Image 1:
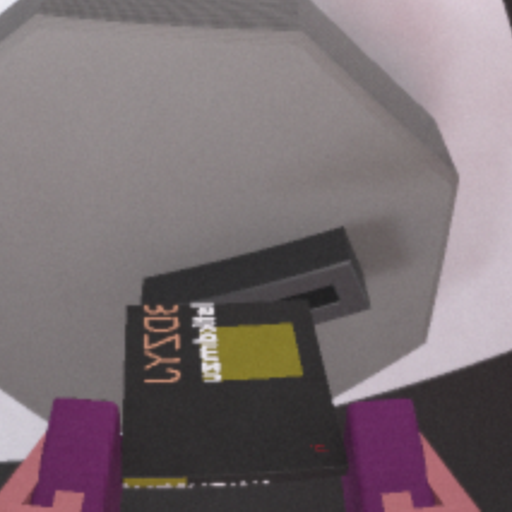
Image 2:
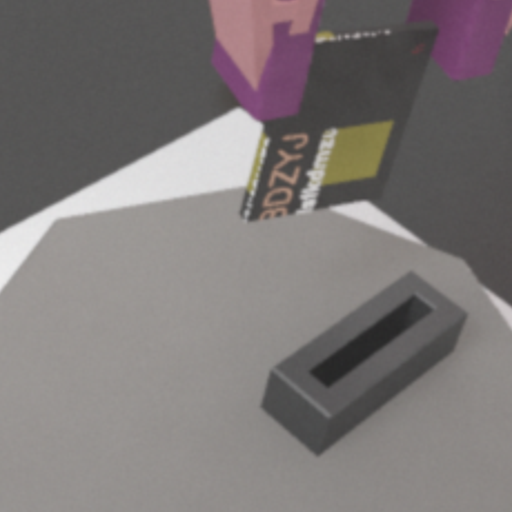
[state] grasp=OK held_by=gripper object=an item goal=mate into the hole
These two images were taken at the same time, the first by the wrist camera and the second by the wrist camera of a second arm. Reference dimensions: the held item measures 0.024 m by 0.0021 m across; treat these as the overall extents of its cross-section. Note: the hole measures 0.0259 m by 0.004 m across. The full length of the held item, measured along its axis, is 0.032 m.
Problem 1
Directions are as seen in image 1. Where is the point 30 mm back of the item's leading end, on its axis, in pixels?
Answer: [234, 467]
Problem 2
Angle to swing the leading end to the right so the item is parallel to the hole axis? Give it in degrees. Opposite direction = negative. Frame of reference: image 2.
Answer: 2
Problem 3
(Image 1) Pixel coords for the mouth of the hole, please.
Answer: [255, 315]
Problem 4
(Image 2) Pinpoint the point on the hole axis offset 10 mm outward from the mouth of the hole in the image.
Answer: [388, 293]
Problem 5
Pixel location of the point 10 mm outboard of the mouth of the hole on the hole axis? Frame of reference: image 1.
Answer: [257, 357]
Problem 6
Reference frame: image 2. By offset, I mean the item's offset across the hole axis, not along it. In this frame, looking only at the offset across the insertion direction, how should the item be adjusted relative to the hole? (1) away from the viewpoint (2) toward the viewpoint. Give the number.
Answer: 2
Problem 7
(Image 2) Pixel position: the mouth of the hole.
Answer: [373, 338]
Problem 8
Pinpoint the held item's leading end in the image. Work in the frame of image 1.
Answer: [217, 308]
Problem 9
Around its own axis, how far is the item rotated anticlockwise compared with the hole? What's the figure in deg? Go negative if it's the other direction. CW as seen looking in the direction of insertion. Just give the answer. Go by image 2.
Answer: -19
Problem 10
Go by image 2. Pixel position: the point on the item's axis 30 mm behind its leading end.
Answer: [361, 43]
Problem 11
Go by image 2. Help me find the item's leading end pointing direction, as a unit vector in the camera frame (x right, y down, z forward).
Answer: [-0.19, 0.77, 0.61]
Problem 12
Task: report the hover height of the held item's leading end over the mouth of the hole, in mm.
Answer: 15 mm
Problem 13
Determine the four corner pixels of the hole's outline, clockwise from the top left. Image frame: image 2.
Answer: [307, 370], [415, 293], [435, 308], [328, 387]
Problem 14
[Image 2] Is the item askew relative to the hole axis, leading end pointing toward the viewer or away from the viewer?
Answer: Toward
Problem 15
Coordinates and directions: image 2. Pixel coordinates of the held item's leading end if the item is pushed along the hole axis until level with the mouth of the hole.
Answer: [293, 275]
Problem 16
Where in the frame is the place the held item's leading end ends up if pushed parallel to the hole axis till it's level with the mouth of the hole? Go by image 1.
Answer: [217, 243]
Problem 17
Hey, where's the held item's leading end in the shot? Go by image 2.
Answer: [311, 206]
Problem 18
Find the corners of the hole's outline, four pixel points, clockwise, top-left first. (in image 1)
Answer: [171, 325], [332, 285], [340, 302], [181, 341]
